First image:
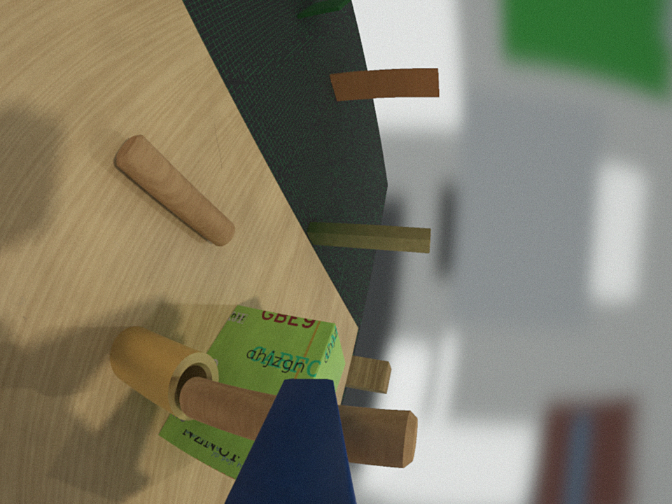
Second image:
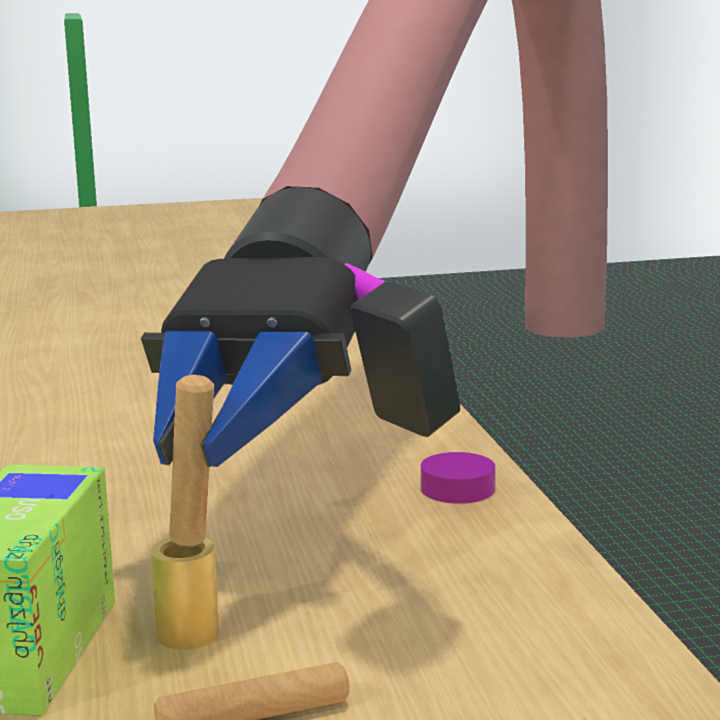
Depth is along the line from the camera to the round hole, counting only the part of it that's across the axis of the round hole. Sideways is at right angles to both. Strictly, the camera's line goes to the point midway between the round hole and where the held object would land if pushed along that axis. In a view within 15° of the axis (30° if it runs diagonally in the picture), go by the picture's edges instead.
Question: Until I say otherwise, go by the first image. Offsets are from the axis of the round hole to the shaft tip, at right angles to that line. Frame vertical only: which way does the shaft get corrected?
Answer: Toward the top

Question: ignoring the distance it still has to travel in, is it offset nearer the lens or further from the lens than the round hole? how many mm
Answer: nearer the lens, 1.8 mm

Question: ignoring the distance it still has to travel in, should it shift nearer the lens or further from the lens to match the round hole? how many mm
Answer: further from the lens, 1.8 mm

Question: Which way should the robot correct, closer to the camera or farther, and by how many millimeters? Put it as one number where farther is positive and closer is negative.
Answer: +1.8 mm

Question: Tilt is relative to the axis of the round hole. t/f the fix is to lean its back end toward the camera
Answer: false

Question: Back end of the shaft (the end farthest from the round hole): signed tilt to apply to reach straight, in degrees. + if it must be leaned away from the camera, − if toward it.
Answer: 6°

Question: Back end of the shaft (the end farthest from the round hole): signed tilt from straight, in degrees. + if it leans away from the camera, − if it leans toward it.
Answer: -6°

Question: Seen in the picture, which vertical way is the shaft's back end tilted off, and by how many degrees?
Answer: Up, 5°

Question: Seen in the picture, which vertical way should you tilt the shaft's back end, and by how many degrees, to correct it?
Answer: Down, 5°
